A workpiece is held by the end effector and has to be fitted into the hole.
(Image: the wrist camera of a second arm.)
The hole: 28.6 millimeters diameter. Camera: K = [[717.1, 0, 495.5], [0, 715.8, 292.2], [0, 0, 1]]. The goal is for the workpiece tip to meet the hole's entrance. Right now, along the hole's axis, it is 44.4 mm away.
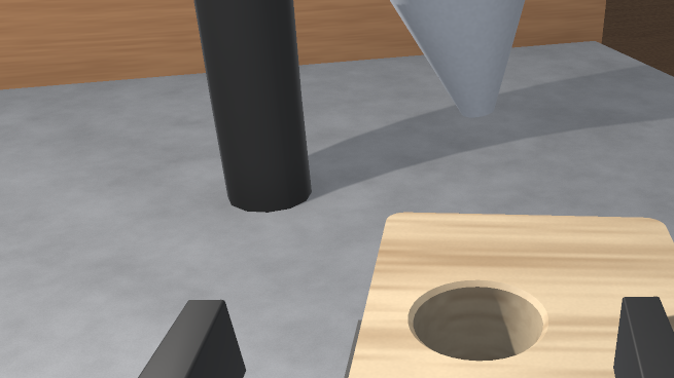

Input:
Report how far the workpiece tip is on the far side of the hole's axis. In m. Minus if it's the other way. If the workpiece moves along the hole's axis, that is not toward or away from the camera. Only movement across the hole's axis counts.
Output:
0.0053
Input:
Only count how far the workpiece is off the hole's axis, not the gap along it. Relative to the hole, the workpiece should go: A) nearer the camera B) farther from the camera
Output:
A
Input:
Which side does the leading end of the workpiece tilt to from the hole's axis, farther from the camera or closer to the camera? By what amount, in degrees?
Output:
0°
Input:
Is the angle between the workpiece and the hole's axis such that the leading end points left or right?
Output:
Right
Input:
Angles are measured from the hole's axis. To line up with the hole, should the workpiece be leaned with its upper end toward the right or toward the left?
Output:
Its upper end should be leaned toward the right.
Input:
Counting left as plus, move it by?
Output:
-1.1 mm
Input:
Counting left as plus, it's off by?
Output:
1.1 mm
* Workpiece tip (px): [477, 111]
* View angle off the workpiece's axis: 71°
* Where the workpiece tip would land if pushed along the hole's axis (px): [473, 303]
